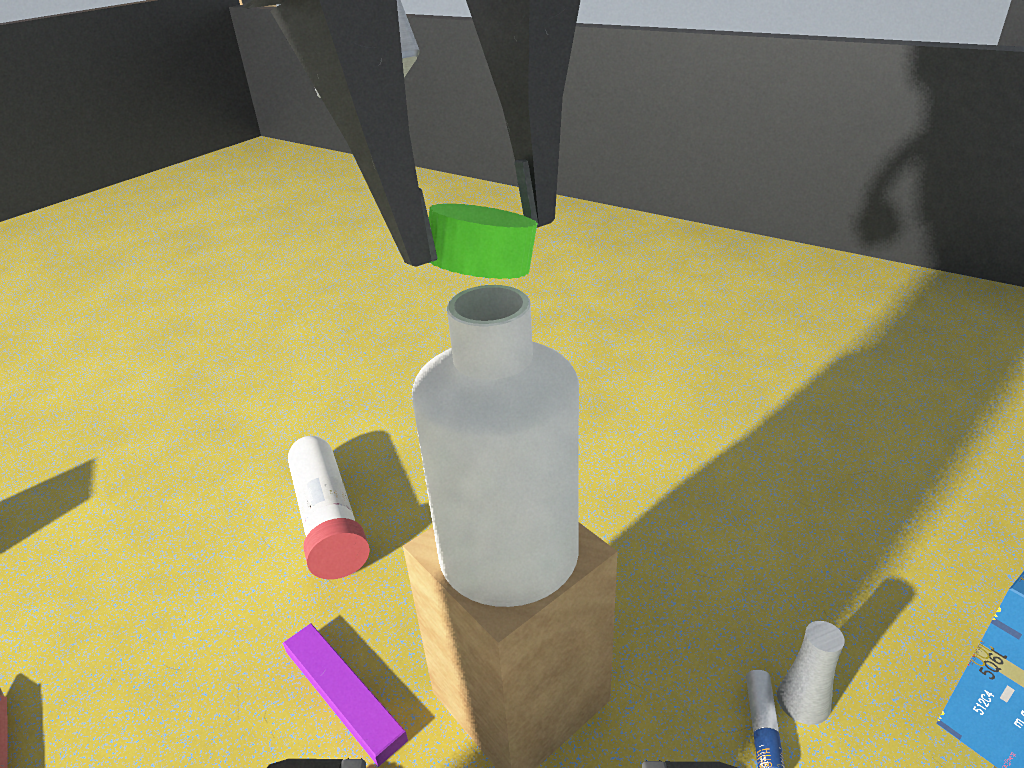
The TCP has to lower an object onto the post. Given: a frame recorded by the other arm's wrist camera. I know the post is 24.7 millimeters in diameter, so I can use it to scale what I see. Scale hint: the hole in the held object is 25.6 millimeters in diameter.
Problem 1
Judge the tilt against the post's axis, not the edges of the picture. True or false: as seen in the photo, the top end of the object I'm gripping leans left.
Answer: False
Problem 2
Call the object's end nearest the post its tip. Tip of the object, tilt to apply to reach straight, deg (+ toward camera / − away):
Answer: -12°
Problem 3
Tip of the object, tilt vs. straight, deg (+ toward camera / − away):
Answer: 12°
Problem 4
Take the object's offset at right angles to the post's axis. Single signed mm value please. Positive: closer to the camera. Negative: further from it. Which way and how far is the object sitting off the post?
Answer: -4.2
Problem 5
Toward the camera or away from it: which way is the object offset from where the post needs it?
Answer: Away
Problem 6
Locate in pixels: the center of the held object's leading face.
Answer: (477, 263)
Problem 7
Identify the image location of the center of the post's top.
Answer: (488, 303)
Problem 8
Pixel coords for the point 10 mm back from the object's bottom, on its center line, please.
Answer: (481, 229)
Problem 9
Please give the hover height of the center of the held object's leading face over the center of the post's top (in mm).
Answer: 11.0 mm
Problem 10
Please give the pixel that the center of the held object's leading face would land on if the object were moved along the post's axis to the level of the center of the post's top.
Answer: (480, 297)
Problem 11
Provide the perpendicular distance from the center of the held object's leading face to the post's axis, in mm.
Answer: 4.8 mm
